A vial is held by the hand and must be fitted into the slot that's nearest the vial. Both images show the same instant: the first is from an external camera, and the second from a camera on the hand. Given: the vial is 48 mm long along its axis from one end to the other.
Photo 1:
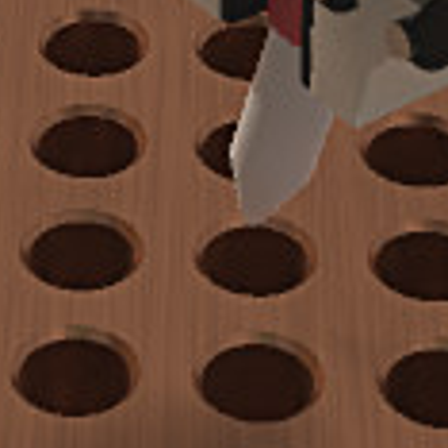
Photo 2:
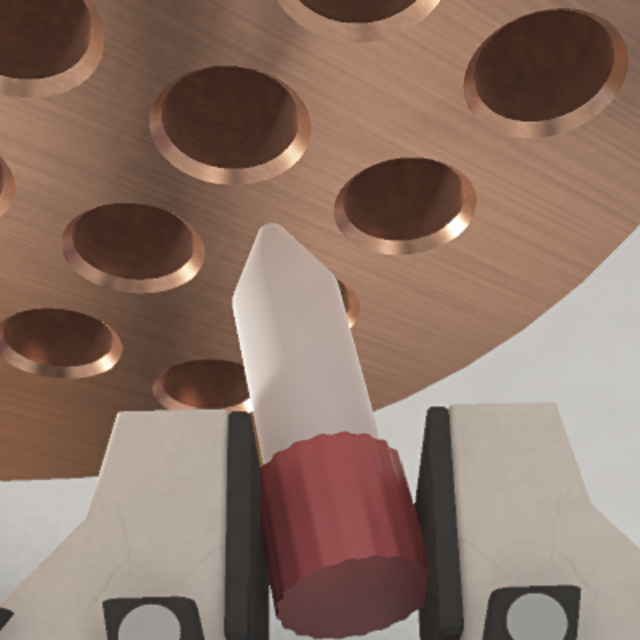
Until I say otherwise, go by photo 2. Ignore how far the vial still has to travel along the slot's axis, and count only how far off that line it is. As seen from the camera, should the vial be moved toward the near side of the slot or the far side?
near
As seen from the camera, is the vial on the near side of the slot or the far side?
far
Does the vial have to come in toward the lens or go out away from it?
in
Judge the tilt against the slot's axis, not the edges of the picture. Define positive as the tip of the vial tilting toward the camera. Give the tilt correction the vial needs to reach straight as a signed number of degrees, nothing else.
8.8
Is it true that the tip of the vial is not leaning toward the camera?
Yes
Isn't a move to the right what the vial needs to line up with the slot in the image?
No
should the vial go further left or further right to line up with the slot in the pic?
further left
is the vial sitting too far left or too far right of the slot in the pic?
too far right
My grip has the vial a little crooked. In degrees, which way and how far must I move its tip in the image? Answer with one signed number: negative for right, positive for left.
-7.3°
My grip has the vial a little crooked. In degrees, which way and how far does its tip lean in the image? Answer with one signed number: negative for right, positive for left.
7.3°
